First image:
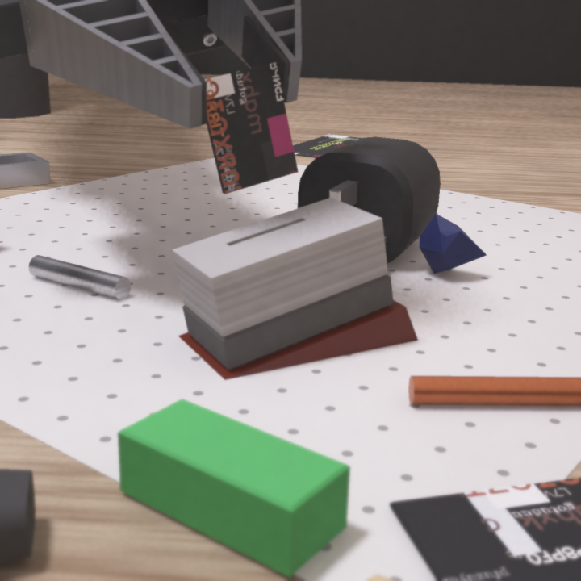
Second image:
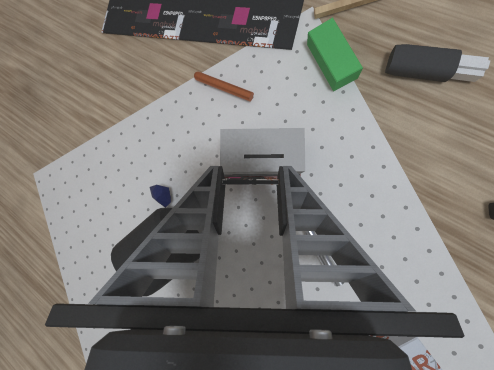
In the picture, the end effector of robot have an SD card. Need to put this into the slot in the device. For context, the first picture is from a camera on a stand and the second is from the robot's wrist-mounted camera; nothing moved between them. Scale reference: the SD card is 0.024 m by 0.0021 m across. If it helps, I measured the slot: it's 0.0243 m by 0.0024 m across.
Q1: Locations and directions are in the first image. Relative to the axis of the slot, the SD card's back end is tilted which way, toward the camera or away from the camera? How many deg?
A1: 7 deg away

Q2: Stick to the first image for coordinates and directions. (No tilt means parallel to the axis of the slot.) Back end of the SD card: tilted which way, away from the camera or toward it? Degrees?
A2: Away from the camera, 7°

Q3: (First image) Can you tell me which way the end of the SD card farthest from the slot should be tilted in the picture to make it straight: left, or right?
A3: Right

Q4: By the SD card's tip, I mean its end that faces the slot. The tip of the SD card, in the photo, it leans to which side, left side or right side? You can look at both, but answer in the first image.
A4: right

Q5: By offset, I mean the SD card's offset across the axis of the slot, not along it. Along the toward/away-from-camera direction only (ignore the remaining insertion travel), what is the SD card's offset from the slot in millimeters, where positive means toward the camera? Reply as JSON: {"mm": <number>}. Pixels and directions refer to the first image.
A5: {"mm": -16.3}

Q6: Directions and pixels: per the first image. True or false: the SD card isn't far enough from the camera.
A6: False
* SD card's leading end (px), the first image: (261, 182)
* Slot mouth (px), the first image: (266, 231)
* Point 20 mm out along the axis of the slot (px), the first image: (255, 162)
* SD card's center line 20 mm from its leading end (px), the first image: (246, 114)
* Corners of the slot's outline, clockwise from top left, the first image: (225, 243), (302, 218), (306, 220), (229, 245)
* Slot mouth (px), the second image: (263, 156)
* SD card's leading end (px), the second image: (251, 178)
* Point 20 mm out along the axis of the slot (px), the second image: (265, 149)
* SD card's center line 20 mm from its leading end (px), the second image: (251, 180)
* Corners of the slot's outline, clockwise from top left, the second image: (244, 154), (283, 154), (283, 158), (244, 158)
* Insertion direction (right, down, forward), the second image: [0.03, 0.06, 1.00]
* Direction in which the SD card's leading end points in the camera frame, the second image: [0.04, -0.07, 1.00]
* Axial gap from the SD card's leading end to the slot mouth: 9.1 mm
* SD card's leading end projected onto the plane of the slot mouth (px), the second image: (251, 180)
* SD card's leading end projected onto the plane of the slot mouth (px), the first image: (266, 212)
